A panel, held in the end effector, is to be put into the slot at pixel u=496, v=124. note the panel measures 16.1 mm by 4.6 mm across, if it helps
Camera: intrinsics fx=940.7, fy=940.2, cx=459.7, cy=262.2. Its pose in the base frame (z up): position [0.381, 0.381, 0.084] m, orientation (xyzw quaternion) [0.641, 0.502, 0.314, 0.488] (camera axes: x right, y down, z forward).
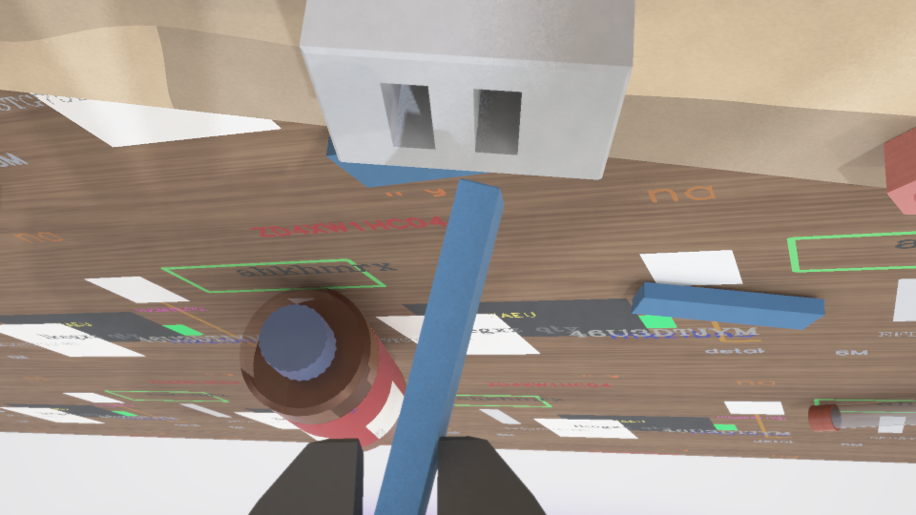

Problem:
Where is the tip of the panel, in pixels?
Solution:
(483, 191)
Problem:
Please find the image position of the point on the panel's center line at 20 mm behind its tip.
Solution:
(441, 356)
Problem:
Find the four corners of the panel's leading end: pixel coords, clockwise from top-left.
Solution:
(459, 177), (500, 187), (504, 203), (469, 194)
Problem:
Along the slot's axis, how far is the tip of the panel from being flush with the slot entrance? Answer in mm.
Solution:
13 mm
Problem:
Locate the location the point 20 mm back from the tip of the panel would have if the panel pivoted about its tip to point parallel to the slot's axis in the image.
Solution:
(469, 357)
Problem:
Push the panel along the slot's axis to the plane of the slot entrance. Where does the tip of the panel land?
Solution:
(492, 94)
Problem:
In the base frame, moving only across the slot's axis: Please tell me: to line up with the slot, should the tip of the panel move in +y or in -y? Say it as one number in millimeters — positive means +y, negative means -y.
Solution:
-1
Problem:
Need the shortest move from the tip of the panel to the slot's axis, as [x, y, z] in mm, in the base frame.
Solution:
[7.5, -1.5, 0.0]
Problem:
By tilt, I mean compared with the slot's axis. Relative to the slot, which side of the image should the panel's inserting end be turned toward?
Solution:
Left
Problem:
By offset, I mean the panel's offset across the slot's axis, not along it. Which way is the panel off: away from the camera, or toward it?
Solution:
toward
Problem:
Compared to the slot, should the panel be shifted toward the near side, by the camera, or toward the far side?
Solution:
Toward the far side, 8 mm.
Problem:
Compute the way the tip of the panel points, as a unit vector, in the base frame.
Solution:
[-0.23, 0.24, -0.94]
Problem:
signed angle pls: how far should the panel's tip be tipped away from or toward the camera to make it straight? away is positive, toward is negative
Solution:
+17.5°
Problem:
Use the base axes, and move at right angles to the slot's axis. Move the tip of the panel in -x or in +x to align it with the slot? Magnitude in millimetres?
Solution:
7 mm +x
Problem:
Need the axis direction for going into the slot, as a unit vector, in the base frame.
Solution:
[0.00, 0.00, -1.00]
